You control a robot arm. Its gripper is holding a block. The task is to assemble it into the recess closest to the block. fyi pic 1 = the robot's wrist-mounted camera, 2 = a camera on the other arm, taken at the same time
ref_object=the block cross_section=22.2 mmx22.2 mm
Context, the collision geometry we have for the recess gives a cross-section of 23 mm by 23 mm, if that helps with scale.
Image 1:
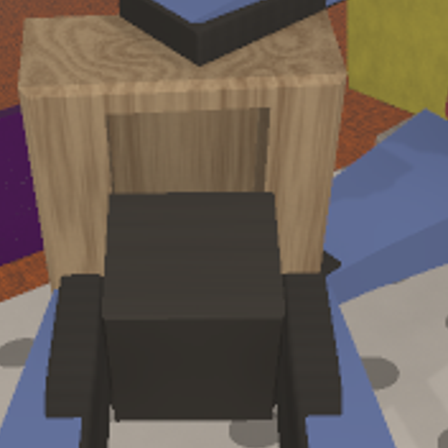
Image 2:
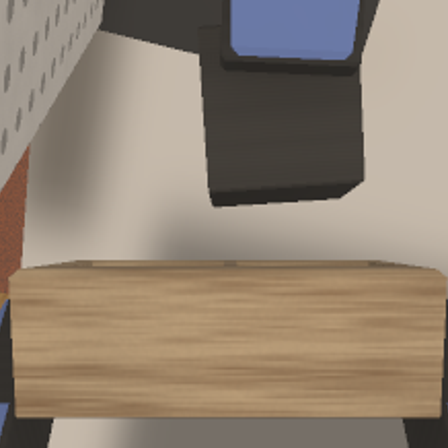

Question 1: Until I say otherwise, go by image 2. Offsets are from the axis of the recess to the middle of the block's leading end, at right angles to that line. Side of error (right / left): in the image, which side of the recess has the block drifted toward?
Left
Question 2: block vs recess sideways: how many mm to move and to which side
4.6 mm, right
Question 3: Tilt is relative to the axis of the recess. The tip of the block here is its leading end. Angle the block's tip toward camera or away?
away
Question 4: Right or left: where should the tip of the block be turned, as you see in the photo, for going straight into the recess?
left
